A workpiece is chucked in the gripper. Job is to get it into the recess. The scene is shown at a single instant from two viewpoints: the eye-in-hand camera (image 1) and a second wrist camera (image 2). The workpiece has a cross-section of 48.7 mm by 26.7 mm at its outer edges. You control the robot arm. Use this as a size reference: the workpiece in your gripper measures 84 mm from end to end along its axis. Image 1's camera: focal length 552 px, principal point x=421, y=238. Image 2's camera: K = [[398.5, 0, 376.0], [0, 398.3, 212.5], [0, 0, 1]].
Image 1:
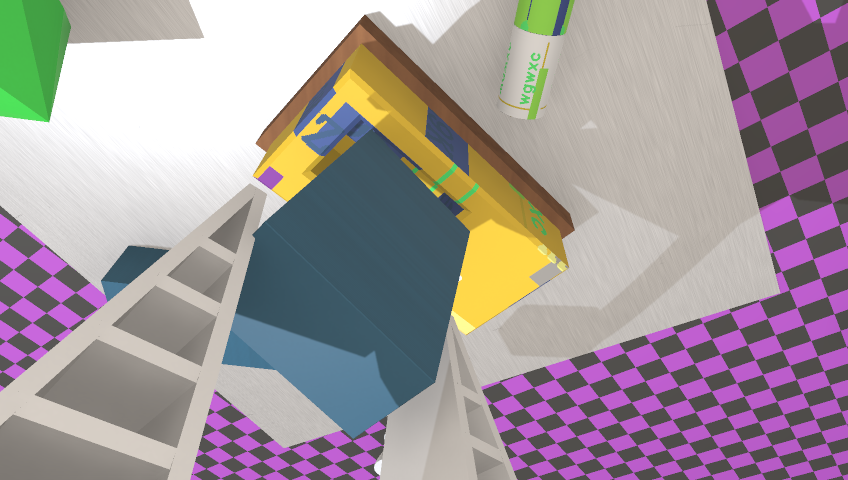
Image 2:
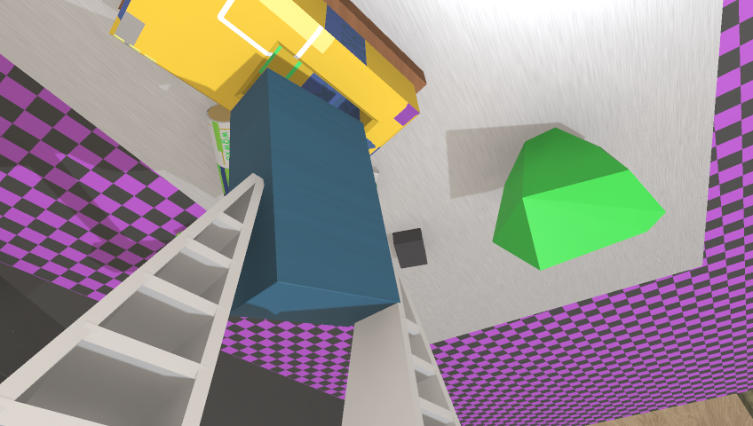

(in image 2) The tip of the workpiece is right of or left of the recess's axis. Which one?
left

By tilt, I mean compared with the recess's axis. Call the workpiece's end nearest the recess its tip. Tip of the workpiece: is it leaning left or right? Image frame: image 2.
Left.

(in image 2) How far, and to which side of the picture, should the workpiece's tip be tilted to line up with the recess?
10° to the right

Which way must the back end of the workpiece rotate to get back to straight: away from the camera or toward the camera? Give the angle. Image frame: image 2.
Toward the camera, 11°

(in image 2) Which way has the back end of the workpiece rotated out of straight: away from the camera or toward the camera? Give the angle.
Away from the camera, 11°
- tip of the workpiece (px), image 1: x=395, y=205
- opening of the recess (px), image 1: x=388, y=193
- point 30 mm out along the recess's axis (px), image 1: x=378, y=243
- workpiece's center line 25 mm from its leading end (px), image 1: x=378, y=232
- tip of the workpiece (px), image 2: x=300, y=117
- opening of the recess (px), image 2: x=309, y=109
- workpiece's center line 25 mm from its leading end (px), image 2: x=304, y=163
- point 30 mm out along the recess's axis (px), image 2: x=304, y=152
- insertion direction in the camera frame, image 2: [-0.05, -0.73, 0.69]
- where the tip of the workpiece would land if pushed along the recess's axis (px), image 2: x=301, y=108
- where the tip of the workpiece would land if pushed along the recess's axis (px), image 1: x=397, y=194
